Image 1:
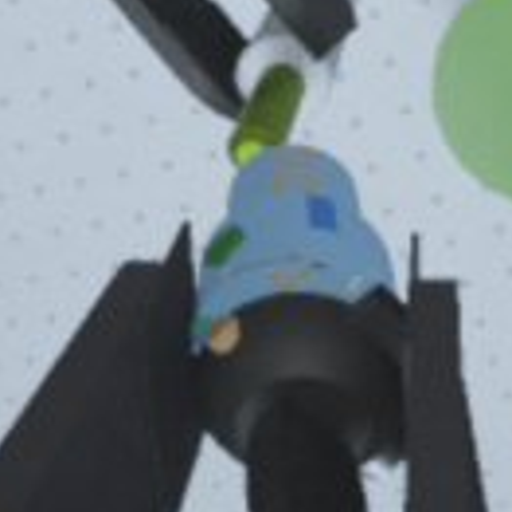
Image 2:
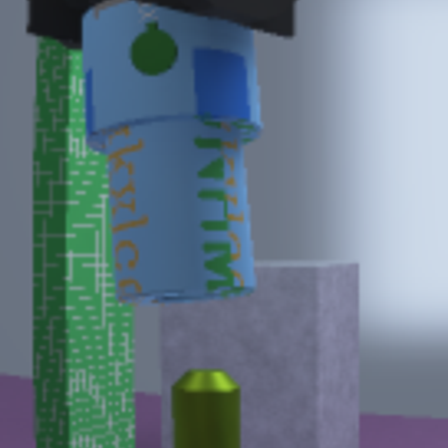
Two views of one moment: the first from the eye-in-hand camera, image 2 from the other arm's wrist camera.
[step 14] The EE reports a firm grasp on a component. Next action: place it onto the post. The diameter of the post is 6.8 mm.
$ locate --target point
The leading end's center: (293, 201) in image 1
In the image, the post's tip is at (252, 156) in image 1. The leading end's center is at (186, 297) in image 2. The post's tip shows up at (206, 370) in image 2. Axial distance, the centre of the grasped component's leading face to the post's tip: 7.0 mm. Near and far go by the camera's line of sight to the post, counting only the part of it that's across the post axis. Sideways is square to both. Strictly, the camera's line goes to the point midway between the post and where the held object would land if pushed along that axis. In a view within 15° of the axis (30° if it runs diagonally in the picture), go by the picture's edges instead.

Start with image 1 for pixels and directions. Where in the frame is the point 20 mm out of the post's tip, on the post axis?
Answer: (219, 234)
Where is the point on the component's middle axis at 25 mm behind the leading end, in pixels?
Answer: (297, 318)
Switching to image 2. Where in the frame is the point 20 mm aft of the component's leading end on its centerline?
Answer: (172, 113)
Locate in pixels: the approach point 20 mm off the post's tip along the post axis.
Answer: (207, 168)
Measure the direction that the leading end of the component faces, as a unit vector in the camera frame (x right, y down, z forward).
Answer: [0.11, 0.96, -0.25]
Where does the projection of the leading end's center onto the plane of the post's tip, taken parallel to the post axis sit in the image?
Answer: (186, 364)
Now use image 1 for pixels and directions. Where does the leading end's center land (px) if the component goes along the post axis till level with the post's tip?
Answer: (301, 175)
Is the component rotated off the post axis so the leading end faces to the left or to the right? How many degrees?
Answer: 8° left
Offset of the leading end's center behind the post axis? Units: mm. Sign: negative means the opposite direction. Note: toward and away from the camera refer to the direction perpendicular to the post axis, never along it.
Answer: 0
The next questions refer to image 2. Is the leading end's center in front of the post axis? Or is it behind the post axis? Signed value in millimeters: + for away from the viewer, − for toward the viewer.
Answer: 6
